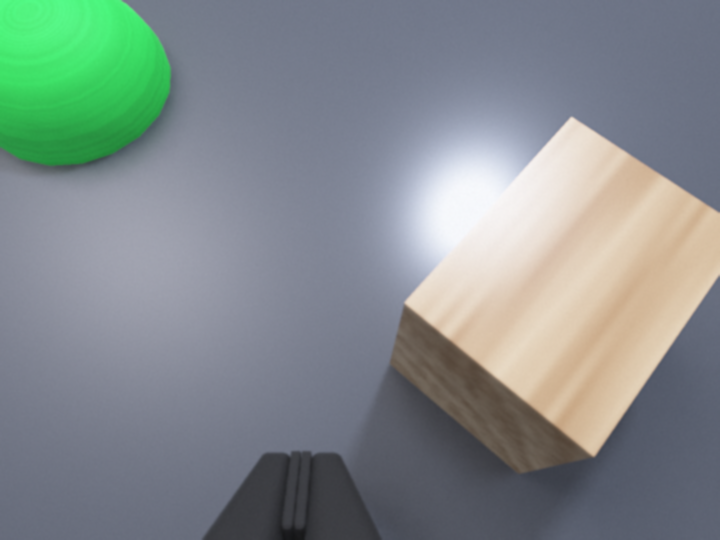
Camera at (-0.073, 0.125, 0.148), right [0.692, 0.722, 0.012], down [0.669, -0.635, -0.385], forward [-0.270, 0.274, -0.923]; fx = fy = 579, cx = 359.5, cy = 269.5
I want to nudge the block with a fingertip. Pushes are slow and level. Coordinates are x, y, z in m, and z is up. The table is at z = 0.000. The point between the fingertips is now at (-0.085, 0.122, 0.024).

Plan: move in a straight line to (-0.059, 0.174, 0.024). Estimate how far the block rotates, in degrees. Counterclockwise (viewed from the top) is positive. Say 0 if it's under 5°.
30

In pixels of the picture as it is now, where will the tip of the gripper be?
(562, 391)
